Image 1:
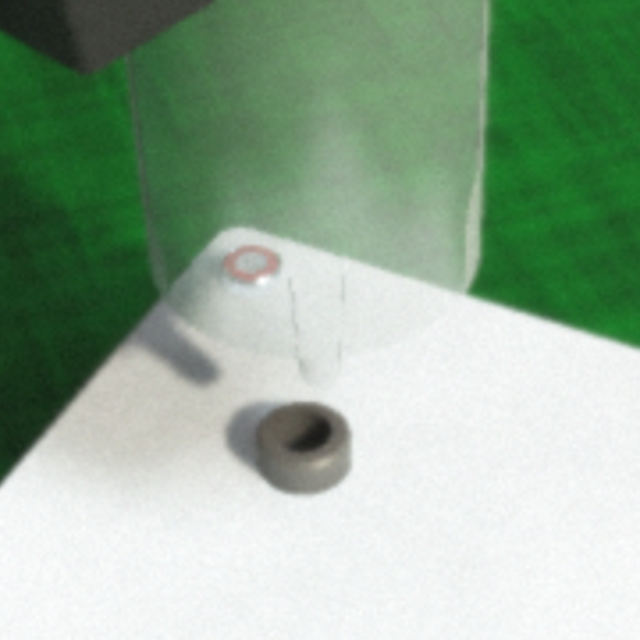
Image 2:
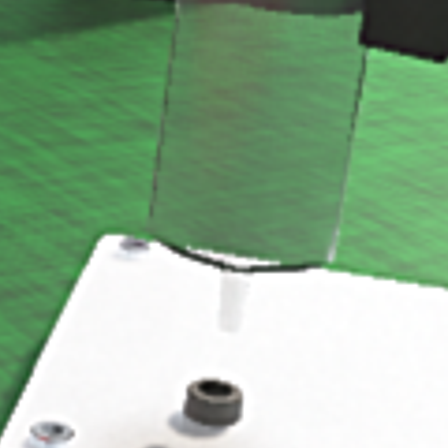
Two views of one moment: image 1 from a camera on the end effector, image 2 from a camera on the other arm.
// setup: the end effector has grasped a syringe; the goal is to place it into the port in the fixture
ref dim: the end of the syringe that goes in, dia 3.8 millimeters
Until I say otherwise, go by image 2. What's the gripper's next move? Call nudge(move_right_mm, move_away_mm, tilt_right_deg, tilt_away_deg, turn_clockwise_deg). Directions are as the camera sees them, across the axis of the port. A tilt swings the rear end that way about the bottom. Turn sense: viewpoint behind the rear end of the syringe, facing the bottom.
nudge(-0.5, -1.9, 0, 0, 0)
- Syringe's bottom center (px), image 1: (320, 372)
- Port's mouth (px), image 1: (303, 431)
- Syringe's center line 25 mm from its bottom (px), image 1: (308, 85)
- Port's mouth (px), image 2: (215, 389)
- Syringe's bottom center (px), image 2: (228, 328)
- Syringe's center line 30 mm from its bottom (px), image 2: (263, 88)
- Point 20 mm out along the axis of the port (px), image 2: (237, 235)
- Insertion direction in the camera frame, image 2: [-0.17, 0.94, 0.30]
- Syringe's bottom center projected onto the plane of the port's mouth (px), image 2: (220, 382)
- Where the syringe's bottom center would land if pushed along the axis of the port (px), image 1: (323, 442)
